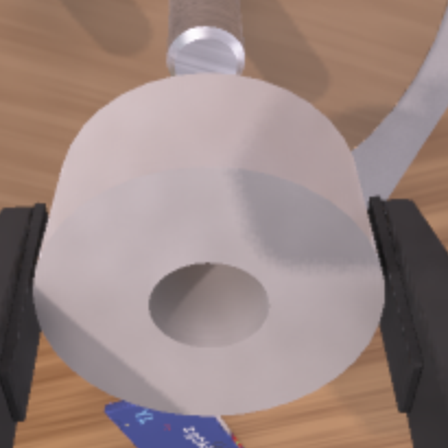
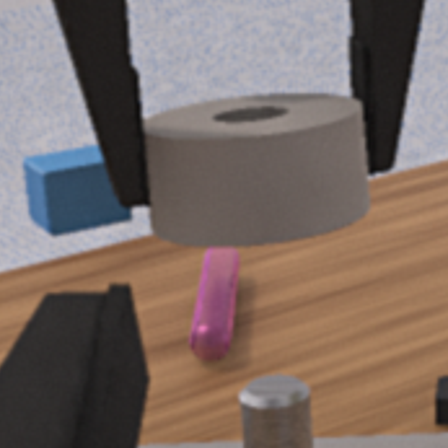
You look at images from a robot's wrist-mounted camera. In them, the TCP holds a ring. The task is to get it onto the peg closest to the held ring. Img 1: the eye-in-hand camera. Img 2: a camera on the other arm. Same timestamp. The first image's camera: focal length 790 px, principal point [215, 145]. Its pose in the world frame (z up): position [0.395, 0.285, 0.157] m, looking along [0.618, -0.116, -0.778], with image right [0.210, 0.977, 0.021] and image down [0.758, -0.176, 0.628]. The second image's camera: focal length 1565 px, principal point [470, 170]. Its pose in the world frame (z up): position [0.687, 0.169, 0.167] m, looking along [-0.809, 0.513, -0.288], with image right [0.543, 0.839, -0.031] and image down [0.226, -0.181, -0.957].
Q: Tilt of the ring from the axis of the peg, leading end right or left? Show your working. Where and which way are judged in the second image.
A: Leading end at [261, 217]
10 mm back along its center line: [255, 158]
If it were straight, that would be at [257, 159]
The difference has a component of 1.9 px left
At about 6.12 px/mm, that's 1.9 / 6.12 = 0.3 mm
Its tail end leans asin(0.3 / 10) = 2° that way, so its leading end points right
Answer: right

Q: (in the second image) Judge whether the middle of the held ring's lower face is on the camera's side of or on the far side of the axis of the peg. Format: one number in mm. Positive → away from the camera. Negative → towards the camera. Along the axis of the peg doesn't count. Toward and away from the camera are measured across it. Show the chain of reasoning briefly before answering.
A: The second image: leading end at [261, 217], peg at [274, 386]
The first image: leading end at [209, 201], peg at [206, 65]
Let g be the gap along the axis, d the offset away from the second image's camera, and s the offset to the right in the second image
s ≈ 0.0 mm
In the second image it looks 28.0 mm out along the axis: 0.91 g + 0.41 d = 28.0
In the first image it looks 16.6 mm out along the axis: 0.55 g - 0.82 d + 0.19 s = 16.6
Solving: g = 30.6 mm, d = 0.3 mm
Answer: 0.3

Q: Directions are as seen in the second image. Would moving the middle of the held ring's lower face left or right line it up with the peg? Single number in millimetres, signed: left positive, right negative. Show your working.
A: Leading end at [261, 217], peg at [274, 386]
Gap along the axis ≈ 30.7 mm
Pushed straight on, it lands at [274, 385]
Its miss has a component of 0.1 px right
Scale that way ≈ 5.86 px/mm
Offset = 0.1 / 5.86 = 0.0 mm
Answer: 0.0

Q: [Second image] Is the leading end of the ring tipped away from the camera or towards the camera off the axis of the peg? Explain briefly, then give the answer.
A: If it were straight, the ring would be seen about 72° from end-on
It's seen about 76° from end-on
Its tail end leans 76 - 72 = 4° away from the camera, so its leading end points towards the camera
Answer: towards
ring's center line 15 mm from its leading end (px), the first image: [209, 290]
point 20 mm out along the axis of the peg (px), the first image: [207, 147]
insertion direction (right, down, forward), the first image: [-0.02, -0.63, 0.78]
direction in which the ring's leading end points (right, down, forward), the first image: [0.00, -0.57, 0.82]
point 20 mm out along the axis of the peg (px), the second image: [266, 277]
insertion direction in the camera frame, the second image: [0.03, 0.96, 0.29]
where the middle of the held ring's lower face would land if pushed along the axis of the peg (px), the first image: [206, 64]
